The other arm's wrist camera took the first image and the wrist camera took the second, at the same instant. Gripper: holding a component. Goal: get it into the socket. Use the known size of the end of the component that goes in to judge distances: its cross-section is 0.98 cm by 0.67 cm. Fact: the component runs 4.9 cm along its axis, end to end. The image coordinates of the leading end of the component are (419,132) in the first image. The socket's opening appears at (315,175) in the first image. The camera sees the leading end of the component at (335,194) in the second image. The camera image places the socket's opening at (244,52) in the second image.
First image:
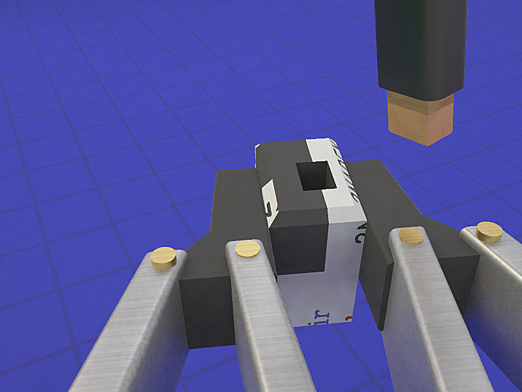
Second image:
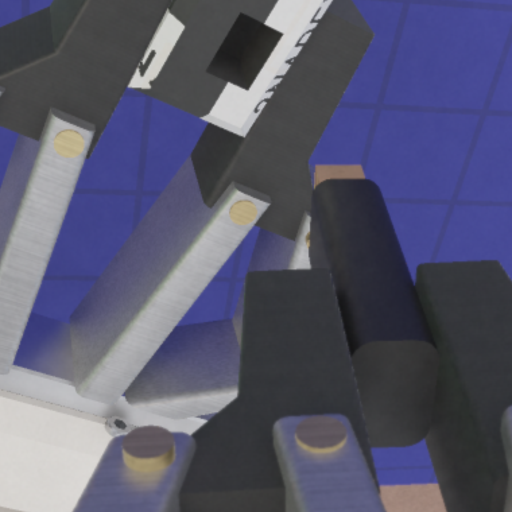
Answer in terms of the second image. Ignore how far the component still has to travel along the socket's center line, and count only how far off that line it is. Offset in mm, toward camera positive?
-18.7 mm
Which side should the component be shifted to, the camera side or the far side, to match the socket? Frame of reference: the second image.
The camera side, 18.7 mm.
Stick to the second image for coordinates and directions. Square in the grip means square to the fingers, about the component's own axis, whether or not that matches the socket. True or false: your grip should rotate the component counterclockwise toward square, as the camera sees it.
True
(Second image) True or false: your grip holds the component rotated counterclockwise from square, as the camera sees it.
False
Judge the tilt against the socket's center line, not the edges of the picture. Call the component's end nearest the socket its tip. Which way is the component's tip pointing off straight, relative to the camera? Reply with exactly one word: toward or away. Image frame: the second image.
away
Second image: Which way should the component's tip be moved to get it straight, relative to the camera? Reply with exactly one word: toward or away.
toward
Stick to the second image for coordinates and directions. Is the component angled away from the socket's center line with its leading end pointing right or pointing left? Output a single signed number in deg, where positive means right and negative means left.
+2
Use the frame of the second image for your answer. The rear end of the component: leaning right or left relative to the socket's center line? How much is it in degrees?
2° left
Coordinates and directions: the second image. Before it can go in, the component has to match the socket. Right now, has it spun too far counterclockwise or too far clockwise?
counterclockwise
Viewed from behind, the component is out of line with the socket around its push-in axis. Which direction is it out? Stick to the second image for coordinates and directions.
Counterclockwise
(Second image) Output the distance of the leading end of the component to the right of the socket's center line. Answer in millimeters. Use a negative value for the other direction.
+6.6
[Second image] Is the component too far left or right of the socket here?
right
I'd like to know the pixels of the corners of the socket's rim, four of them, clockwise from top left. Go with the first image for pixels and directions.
(295,162), (327,160), (337,188), (303,190)
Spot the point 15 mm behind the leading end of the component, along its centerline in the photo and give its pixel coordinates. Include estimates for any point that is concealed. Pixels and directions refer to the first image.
(419,57)
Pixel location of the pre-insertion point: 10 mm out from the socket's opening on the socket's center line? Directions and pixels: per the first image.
(318,136)
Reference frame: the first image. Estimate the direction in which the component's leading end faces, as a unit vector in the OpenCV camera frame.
[0.17, 0.82, 0.55]
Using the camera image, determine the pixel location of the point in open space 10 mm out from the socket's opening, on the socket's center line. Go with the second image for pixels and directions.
(254,87)
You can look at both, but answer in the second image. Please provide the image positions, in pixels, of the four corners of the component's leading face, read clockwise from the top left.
(316,165), (359,165), (354,222), (312,222)
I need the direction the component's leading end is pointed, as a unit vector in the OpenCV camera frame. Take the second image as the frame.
[-0.08, -0.55, 0.83]
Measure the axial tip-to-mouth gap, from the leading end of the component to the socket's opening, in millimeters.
14.4
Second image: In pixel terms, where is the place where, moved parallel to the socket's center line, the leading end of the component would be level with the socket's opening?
(317,141)
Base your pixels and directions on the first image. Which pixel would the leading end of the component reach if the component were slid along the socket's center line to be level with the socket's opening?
(407,191)
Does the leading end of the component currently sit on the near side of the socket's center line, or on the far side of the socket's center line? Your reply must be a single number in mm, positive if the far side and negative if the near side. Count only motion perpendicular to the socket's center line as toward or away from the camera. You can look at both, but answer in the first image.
-1.7
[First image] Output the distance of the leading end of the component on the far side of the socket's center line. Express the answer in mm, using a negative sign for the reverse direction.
-1.7
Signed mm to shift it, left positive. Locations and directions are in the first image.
19.8 mm
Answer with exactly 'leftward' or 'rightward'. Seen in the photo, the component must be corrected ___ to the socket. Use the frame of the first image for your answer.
leftward
